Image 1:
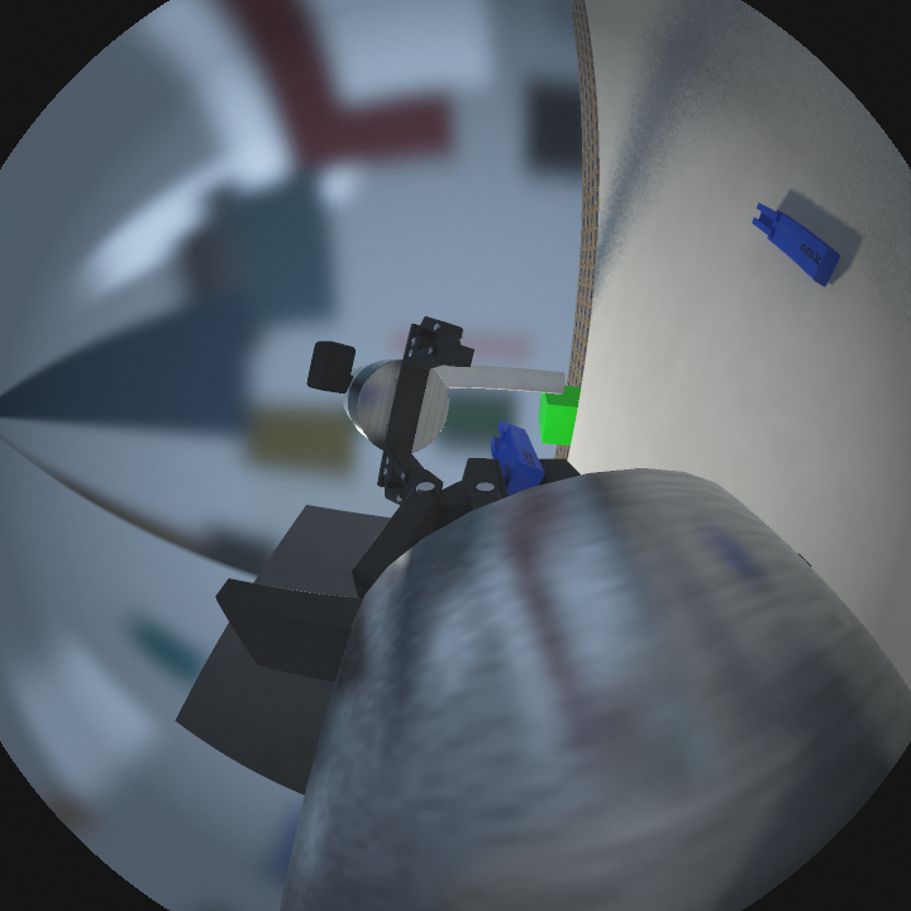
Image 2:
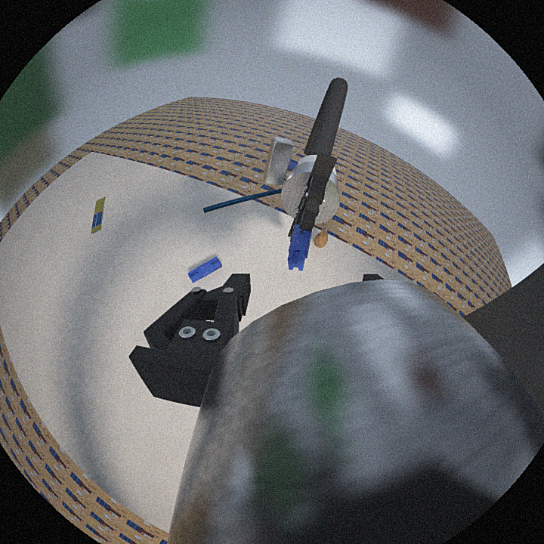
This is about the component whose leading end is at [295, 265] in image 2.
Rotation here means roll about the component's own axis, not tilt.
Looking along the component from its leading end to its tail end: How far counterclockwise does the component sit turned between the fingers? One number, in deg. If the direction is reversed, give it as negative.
21

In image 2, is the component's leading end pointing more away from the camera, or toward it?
toward

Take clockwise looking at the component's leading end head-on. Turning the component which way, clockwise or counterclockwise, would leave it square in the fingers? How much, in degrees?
21 deg clockwise

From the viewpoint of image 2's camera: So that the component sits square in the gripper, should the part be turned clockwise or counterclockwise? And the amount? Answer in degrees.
21 deg clockwise
